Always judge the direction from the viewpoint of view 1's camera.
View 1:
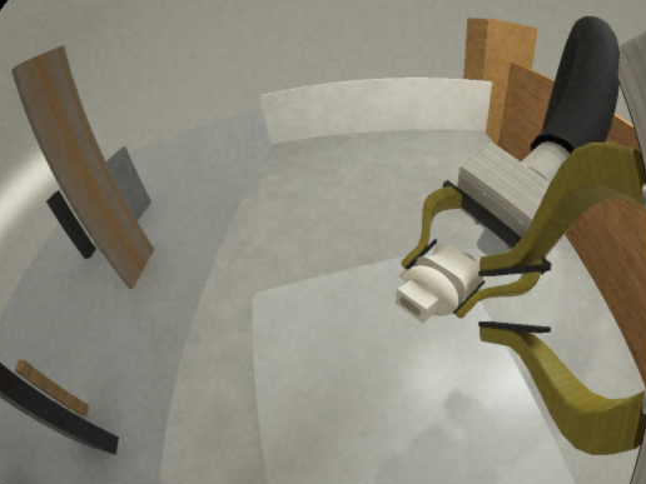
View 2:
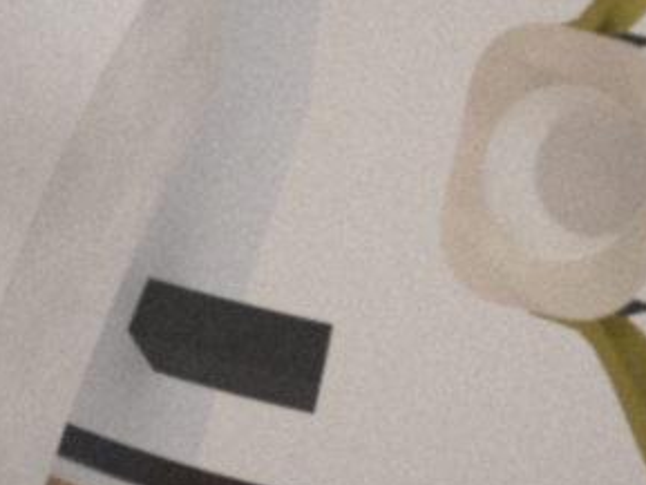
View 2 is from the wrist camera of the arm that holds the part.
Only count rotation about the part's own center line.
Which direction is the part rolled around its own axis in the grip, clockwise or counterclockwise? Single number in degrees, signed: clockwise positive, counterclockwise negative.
-13
